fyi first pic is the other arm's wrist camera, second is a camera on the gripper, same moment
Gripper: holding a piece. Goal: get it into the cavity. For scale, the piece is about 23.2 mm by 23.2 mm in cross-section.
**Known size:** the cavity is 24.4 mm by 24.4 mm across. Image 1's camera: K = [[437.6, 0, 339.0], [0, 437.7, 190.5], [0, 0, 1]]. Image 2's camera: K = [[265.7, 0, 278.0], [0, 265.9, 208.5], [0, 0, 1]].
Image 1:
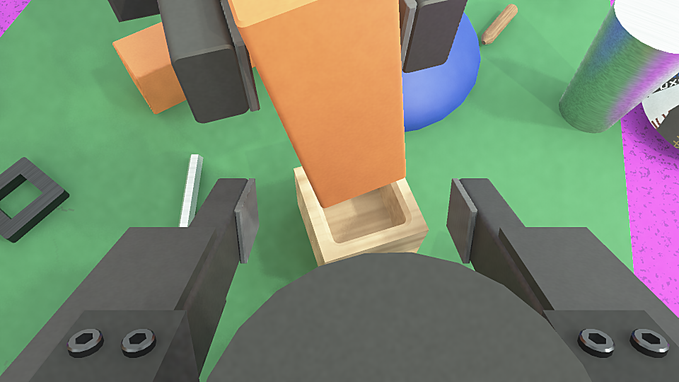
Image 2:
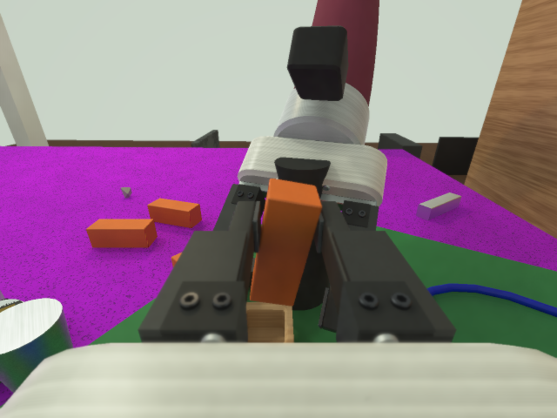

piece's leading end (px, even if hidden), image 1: (349, 158)
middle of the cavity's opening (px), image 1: (359, 198)
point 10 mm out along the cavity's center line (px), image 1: (361, 183)
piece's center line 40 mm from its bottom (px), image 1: (320, 47)
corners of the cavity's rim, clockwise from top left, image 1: (311, 176), (380, 157), (408, 220), (335, 243)
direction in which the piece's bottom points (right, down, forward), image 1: [0.16, 0.44, 0.88]
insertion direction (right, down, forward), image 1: [-0.03, 0.46, 0.89]
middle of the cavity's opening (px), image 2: (264, 323)
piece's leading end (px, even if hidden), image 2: (271, 288)
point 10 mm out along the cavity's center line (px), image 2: (264, 311)
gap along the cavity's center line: 27.1 mm
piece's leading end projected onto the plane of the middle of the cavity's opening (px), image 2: (272, 323)
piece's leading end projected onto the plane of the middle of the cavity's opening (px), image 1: (345, 203)

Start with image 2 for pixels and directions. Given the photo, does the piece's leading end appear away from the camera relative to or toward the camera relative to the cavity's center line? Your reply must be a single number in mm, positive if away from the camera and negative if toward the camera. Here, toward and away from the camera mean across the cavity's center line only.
0.0

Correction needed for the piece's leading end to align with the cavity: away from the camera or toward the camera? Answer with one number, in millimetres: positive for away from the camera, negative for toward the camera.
0.0

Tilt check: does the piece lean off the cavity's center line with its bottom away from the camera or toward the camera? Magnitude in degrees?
away, 3 degrees

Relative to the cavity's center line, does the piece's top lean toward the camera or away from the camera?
toward

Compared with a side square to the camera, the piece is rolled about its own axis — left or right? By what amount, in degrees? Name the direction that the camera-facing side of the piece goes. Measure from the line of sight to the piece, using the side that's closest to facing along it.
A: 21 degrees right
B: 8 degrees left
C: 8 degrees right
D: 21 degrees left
C

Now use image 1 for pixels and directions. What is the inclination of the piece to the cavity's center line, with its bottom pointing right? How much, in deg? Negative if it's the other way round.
+10

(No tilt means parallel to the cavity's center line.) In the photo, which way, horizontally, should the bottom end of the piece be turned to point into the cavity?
Left
